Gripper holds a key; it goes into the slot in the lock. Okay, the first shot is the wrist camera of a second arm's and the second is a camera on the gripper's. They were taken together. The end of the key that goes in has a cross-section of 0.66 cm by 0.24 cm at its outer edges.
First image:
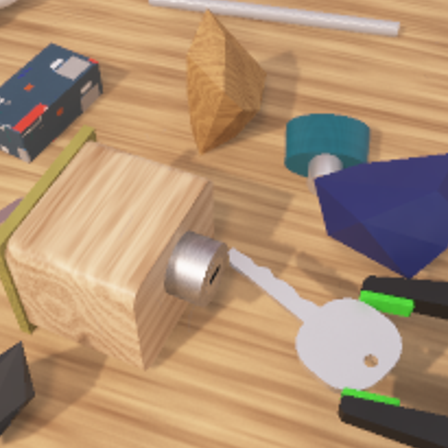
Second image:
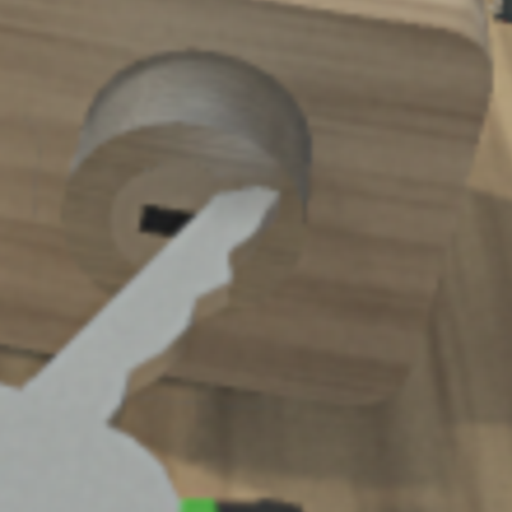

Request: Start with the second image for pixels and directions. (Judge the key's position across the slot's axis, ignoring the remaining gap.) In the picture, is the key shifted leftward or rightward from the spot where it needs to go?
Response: It's shifted rightward.

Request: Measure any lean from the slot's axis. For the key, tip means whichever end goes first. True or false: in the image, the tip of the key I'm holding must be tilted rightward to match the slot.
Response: False

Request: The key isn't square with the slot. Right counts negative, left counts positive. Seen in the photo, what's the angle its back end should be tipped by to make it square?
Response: -22°

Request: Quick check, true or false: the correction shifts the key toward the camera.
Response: False

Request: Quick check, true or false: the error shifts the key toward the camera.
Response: True

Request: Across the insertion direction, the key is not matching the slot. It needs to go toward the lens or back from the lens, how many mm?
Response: Back from the lens, 5.5 mm.

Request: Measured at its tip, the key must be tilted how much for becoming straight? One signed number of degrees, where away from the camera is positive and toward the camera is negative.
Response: -2°
